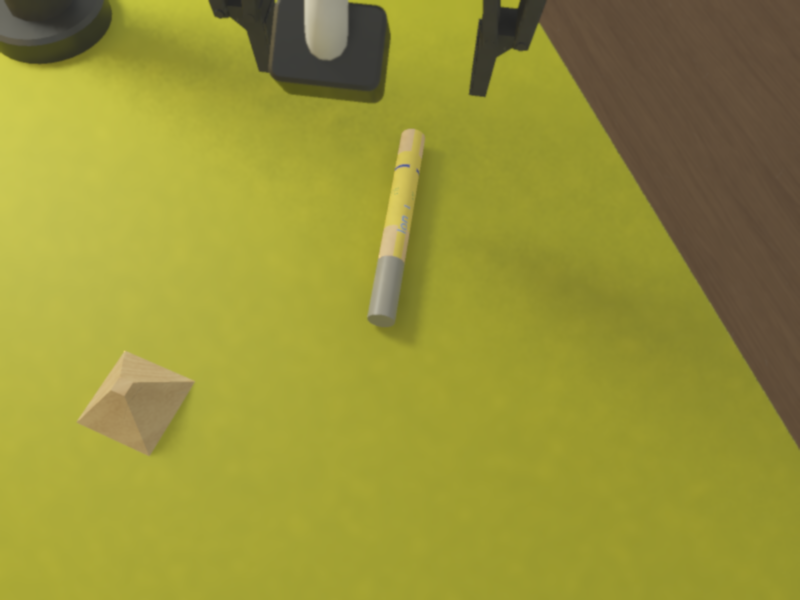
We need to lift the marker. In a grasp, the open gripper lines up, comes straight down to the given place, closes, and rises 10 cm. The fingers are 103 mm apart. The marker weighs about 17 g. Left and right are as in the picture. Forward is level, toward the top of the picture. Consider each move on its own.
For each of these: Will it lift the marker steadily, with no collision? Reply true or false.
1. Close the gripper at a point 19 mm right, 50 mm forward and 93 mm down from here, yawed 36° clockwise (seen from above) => false
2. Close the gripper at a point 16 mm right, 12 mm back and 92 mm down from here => true
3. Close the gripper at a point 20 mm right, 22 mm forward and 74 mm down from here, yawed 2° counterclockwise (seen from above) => false
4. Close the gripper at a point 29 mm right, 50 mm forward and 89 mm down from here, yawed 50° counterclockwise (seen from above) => false
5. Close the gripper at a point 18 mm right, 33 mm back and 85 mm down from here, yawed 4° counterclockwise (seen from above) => false
